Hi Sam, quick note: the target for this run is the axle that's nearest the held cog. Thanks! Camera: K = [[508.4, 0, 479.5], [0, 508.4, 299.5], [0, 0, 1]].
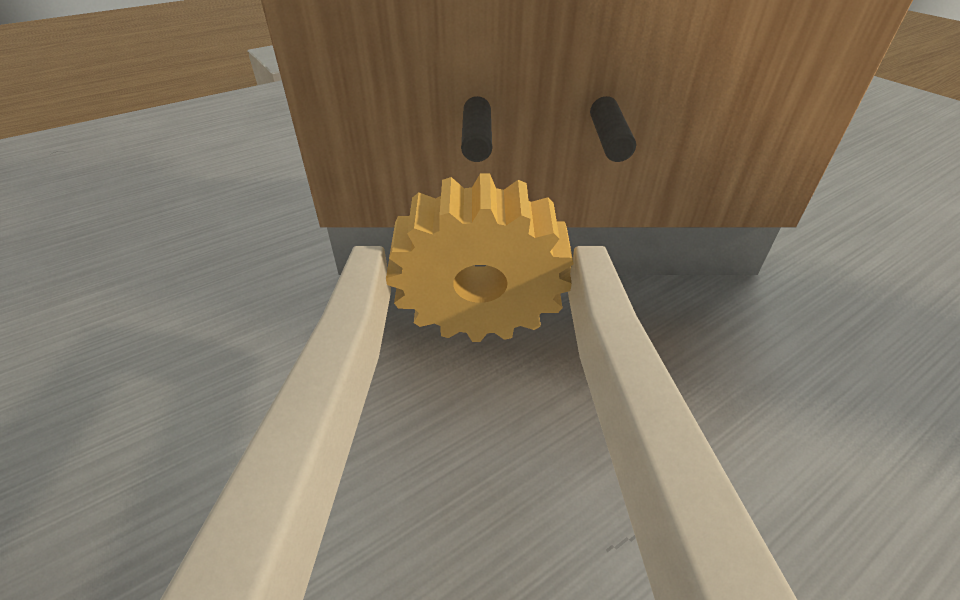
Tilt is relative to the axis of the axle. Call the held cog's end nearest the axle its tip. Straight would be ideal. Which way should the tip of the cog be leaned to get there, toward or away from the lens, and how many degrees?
Away from the lens, 4°

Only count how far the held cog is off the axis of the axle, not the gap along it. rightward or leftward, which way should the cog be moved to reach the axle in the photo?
leftward

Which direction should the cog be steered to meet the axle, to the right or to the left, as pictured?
It should be steered to the left.
